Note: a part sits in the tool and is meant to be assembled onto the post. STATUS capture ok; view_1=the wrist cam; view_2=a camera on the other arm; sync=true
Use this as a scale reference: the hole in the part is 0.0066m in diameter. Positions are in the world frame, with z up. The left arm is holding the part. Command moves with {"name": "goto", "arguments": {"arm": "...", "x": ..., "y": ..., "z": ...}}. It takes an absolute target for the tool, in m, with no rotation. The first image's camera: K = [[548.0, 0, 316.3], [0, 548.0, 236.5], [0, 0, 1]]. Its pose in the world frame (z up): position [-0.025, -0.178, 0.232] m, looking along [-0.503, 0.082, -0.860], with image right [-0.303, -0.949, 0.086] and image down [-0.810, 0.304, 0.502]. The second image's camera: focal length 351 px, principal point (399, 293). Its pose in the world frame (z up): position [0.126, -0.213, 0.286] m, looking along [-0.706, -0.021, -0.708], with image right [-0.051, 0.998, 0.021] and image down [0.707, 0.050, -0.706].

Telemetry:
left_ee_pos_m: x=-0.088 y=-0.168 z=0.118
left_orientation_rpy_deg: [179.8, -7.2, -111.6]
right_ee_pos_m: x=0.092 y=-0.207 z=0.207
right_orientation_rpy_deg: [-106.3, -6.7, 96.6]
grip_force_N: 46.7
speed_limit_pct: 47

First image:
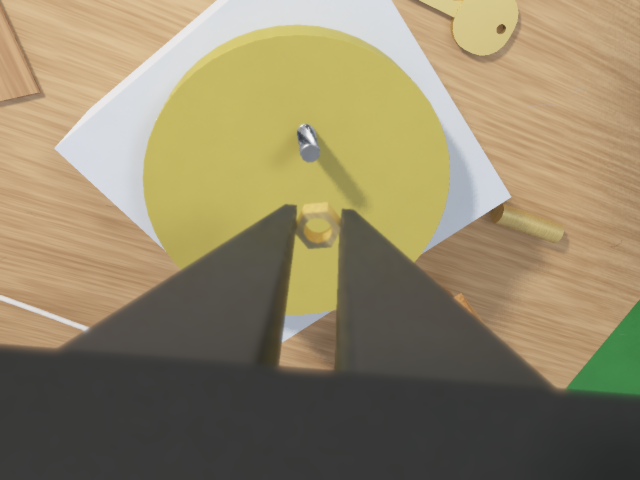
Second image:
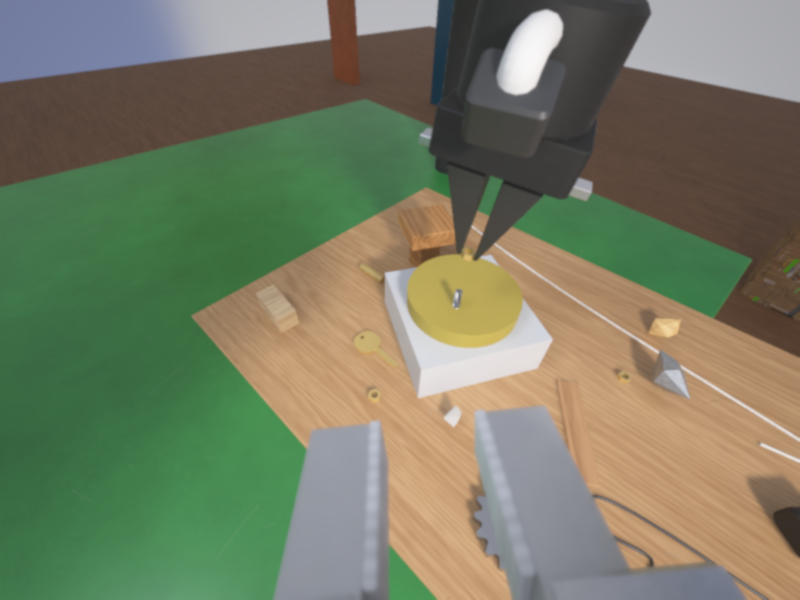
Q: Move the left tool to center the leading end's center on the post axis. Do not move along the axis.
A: {"name": "goto", "arguments": {"arm": "left", "x": -0.085, "y": -0.170, "z": 0.118}}
